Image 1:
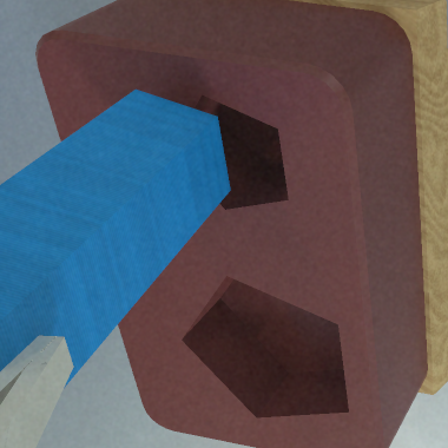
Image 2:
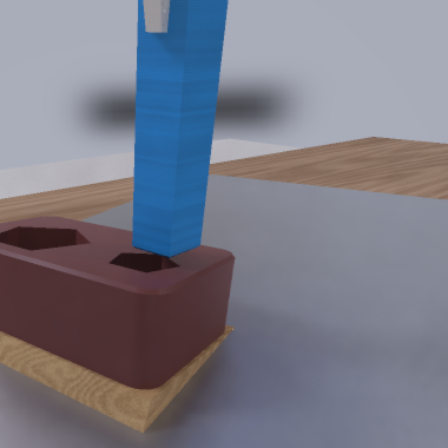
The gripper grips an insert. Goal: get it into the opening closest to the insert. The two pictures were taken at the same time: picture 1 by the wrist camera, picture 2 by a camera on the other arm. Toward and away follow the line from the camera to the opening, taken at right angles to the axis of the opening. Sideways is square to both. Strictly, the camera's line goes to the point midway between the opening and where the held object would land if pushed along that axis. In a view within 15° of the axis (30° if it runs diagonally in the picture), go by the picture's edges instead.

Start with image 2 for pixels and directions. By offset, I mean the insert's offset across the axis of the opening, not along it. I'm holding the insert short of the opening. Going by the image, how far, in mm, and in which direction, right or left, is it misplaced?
7.0 mm, right

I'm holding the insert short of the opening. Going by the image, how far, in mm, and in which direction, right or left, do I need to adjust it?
7.0 mm, left

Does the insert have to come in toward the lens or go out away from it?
in

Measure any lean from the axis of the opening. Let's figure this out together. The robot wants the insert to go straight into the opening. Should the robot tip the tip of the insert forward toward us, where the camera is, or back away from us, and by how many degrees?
Forward toward us, 12 degrees.

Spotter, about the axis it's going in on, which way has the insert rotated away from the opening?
Counterclockwise

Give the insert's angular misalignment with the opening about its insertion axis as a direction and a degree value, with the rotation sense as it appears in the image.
anticlockwise 2 deg

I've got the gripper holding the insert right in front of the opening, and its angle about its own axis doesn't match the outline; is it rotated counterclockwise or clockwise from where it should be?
It's rotated 2° counterclockwise from where it should be.
